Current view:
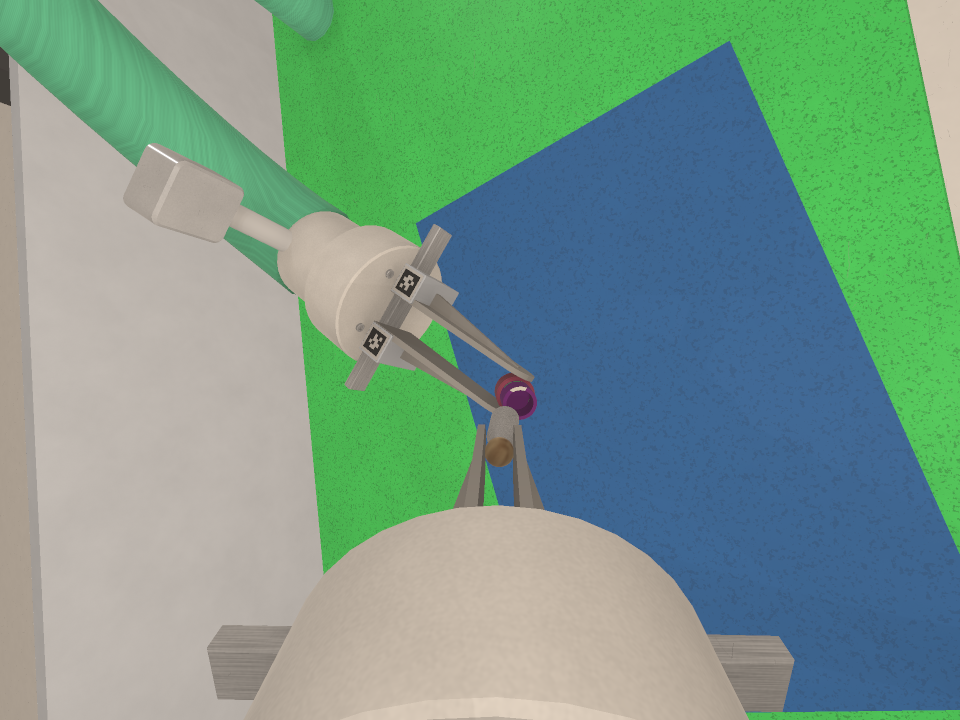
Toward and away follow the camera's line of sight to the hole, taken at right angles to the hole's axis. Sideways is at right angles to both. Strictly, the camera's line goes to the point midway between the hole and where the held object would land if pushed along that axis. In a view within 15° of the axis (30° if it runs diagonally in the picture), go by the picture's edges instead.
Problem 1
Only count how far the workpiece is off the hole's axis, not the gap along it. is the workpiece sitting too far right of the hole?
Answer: no
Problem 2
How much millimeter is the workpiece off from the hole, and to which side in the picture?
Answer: 8.9 mm to the left
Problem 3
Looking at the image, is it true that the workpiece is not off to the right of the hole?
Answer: Yes
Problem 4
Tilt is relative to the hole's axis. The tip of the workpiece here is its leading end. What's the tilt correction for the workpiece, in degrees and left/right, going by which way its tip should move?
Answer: 12.0° left
